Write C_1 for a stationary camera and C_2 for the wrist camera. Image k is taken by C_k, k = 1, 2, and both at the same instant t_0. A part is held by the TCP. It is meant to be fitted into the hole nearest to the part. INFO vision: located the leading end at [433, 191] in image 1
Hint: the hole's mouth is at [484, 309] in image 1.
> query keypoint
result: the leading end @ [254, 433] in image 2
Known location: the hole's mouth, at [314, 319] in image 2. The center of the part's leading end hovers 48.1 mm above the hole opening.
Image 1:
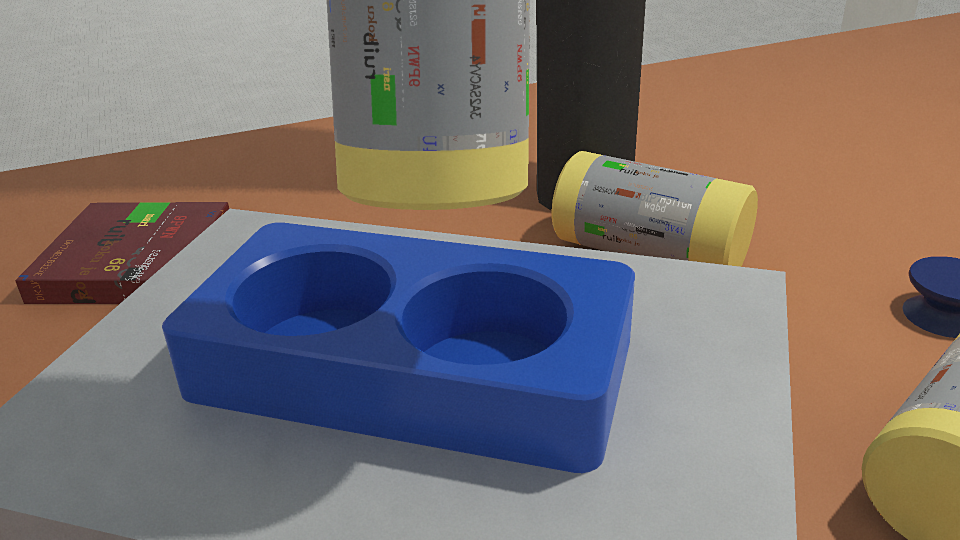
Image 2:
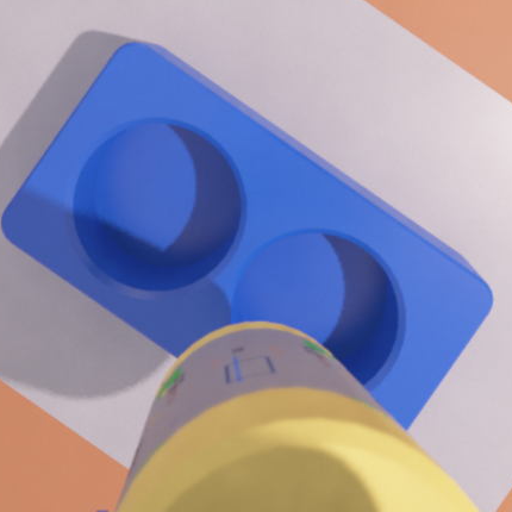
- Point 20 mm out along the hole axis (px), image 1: [482, 254]
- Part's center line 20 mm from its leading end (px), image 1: [431, 115]
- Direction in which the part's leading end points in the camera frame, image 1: [0.01, 0.96, 0.28]
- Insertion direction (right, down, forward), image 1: [0.03, 0.85, 0.52]
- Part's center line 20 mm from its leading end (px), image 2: [260, 460]
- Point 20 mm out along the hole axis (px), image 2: [317, 346]
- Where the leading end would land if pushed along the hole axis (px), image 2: [262, 349]
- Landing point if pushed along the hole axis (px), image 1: [443, 336]
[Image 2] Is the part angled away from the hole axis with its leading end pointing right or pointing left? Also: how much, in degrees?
6° left
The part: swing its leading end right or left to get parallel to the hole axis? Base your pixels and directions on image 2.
Right
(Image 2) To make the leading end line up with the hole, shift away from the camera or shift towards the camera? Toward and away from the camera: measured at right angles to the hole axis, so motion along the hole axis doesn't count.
Towards
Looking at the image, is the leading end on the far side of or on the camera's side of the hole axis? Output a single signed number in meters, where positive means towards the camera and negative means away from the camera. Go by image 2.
-0.0091
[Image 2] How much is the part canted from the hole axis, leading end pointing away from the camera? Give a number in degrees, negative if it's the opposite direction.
14
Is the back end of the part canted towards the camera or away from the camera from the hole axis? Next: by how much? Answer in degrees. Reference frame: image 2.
14° towards
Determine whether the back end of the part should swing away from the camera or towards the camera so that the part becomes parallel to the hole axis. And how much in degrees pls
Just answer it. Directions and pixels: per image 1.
15° towards
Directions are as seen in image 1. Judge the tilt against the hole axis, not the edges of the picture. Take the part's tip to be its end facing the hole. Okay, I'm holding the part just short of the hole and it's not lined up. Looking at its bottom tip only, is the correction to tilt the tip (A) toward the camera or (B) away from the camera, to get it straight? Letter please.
B
